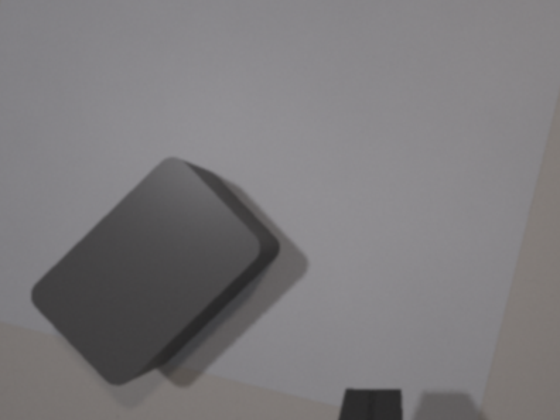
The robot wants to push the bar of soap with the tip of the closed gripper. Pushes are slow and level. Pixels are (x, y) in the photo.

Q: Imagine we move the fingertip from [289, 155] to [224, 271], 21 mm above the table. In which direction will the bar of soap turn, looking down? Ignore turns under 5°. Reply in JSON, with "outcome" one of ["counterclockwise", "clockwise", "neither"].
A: {"outcome": "clockwise"}
